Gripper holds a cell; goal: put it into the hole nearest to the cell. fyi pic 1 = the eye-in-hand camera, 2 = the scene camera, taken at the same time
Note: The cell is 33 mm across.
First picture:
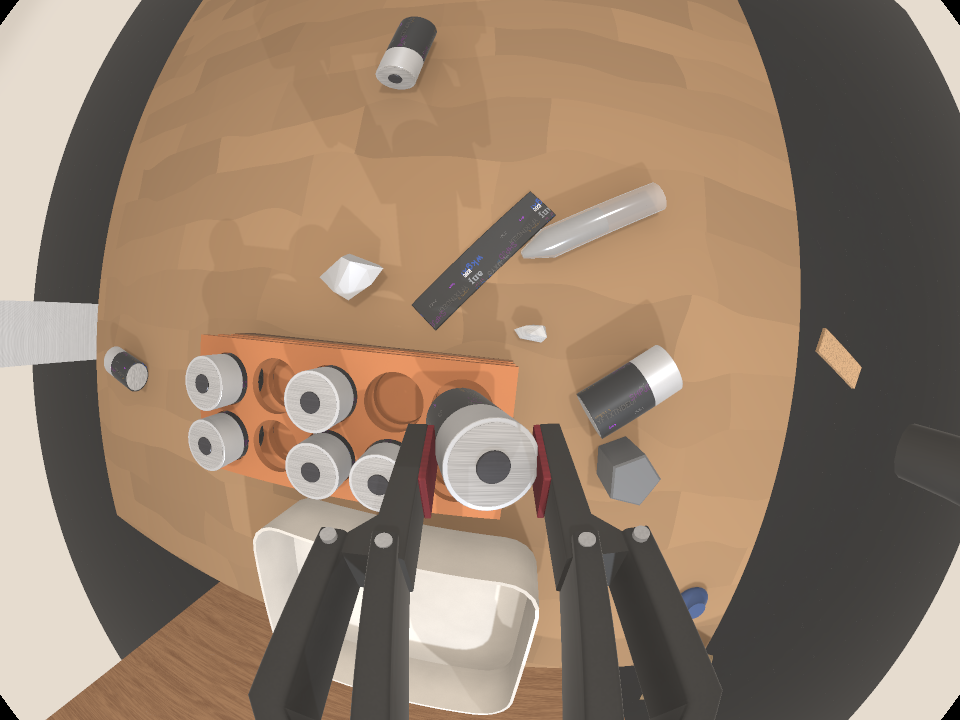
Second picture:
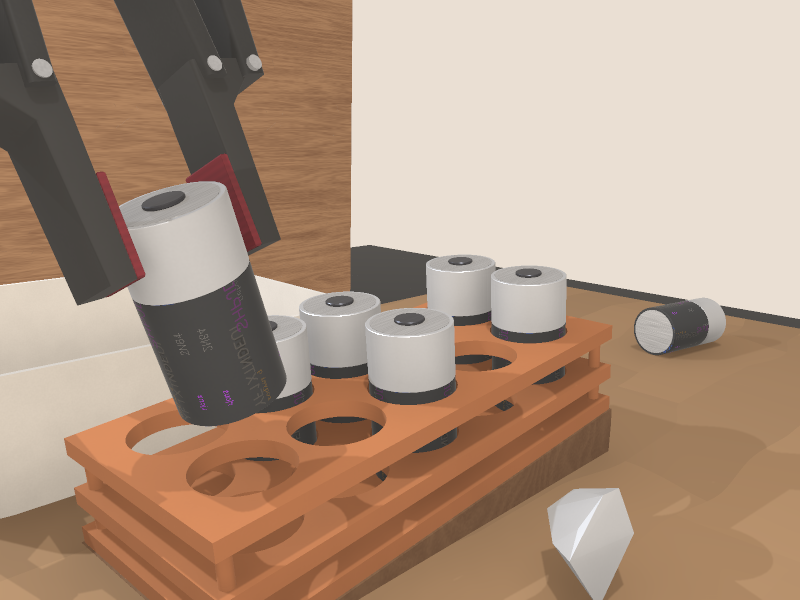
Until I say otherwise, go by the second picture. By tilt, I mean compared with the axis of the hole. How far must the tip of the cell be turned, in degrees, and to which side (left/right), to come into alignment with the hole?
11 degrees, left
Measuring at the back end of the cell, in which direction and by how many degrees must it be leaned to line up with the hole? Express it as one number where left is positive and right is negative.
-11°
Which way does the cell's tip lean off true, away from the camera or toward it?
Away
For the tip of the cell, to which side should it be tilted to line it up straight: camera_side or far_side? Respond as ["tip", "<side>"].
["tip", "camera_side"]
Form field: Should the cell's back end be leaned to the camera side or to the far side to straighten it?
The back end should be leaned 7° to the far side.
